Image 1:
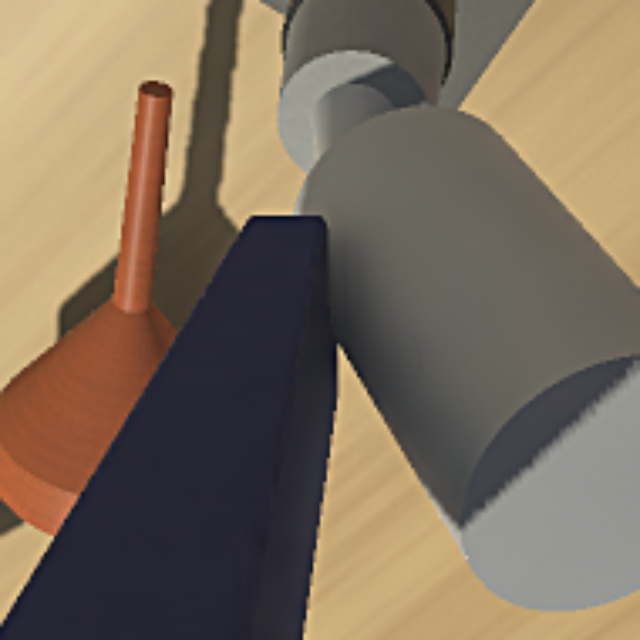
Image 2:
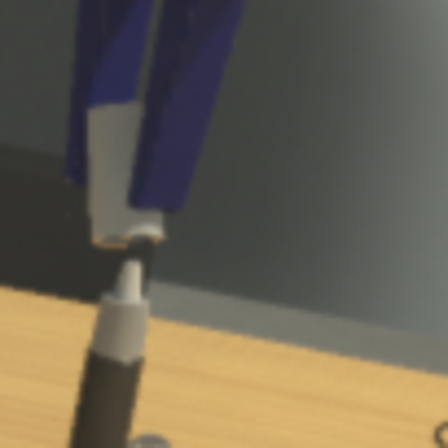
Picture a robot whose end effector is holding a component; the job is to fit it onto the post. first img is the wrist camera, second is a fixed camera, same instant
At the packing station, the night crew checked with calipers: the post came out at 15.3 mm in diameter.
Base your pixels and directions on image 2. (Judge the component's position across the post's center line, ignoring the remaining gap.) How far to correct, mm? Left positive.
-3 mm

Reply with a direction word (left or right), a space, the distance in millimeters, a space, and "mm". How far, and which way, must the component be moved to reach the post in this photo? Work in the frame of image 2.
right 3 mm

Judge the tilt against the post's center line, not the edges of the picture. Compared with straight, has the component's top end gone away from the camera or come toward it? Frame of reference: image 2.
Away

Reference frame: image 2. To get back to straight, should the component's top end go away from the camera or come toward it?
Toward

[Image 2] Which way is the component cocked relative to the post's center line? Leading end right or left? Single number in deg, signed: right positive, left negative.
13

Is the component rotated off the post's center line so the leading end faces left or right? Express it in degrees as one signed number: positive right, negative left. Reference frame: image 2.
13

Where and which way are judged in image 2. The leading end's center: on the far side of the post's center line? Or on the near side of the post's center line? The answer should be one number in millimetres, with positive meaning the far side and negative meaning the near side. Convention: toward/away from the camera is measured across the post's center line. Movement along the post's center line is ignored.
5

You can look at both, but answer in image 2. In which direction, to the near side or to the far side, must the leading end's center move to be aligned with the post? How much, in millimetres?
Near side, 5 mm

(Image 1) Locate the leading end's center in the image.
[408, 218]

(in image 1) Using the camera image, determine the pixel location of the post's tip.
[345, 178]

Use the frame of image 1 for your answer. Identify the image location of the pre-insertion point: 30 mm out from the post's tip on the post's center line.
[311, 389]

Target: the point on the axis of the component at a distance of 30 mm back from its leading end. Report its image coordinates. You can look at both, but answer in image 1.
[559, 424]

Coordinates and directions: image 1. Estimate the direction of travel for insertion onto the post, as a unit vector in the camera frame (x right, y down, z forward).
[0.02, -0.58, 0.81]

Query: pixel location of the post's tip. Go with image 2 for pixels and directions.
[132, 264]

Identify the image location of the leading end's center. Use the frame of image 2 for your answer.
[128, 240]

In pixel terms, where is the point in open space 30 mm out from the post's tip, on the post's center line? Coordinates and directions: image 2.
[152, 159]

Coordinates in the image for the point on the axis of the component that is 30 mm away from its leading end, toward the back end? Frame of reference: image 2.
[123, 135]

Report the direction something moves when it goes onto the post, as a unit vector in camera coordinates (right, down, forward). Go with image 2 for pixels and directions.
[-0.18, 0.98, -0.04]

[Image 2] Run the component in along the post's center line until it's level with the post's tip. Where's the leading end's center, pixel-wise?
[124, 259]

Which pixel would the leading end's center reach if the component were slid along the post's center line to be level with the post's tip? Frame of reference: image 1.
[411, 185]
